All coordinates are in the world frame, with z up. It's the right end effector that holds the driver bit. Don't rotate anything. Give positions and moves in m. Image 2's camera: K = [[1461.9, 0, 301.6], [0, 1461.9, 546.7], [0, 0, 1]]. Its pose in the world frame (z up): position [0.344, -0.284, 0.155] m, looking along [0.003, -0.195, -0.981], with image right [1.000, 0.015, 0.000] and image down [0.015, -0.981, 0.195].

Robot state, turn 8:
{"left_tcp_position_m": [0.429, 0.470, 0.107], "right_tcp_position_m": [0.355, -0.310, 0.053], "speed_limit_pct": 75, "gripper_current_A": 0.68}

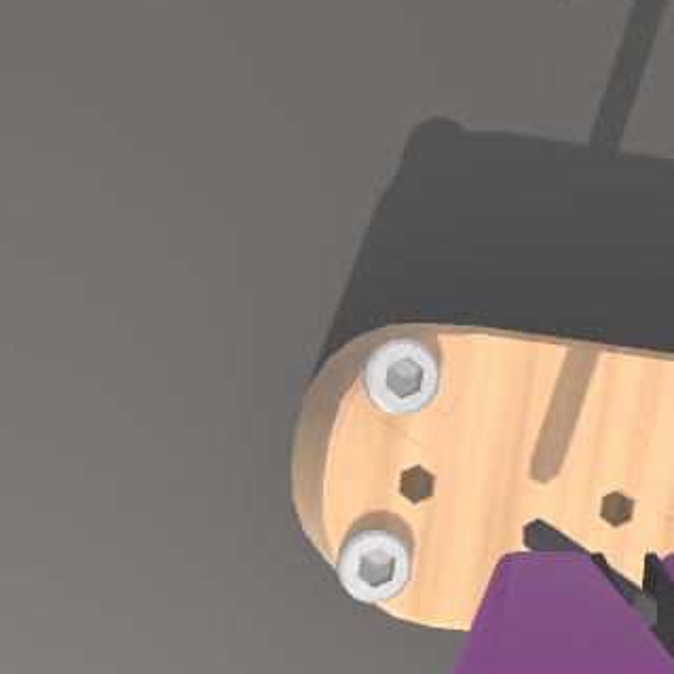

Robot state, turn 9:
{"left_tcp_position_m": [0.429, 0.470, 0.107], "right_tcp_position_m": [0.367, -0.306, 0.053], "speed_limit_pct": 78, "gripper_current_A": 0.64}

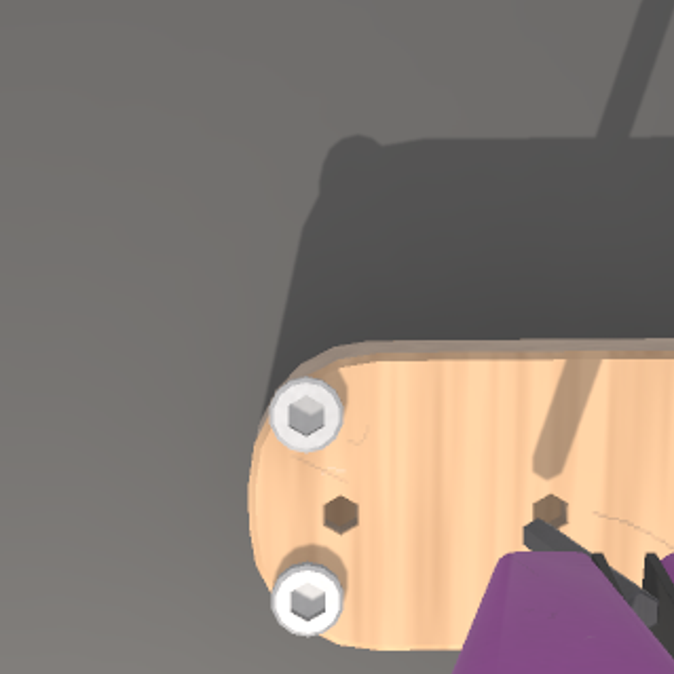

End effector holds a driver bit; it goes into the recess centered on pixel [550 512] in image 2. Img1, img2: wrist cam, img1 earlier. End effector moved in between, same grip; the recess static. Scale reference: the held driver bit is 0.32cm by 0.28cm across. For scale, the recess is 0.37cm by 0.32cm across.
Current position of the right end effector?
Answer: [0.367, -0.306, 0.053]

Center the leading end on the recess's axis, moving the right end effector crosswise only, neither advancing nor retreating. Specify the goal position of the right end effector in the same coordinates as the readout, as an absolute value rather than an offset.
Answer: [0.369, -0.305, 0.053]
